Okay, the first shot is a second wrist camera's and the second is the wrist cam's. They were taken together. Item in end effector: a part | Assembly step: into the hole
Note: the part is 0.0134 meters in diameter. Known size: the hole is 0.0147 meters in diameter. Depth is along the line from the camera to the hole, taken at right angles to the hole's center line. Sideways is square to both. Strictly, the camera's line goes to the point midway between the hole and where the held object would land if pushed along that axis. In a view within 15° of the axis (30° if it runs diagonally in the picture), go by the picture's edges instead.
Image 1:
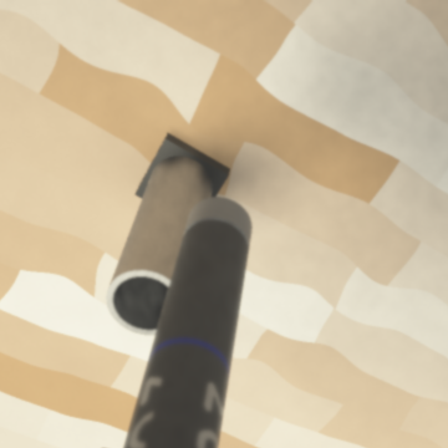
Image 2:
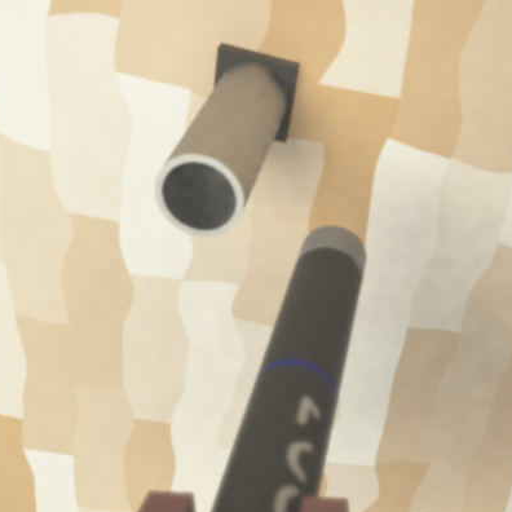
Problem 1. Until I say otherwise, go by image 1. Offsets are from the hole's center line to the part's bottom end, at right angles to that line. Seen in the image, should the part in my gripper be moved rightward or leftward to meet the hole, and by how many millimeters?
Leftward, 11 mm
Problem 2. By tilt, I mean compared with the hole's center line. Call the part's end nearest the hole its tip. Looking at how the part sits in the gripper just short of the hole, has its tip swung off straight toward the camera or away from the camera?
Its tip has swung 2° toward the camera.
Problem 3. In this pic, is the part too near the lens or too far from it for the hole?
Too near
